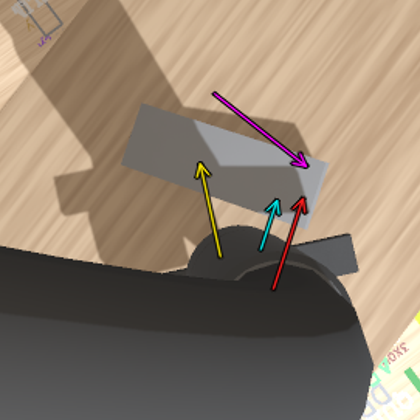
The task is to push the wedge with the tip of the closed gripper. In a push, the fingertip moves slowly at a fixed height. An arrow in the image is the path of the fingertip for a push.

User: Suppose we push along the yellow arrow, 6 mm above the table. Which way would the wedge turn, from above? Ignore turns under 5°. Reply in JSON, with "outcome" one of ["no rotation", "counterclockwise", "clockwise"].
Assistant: {"outcome": "clockwise"}
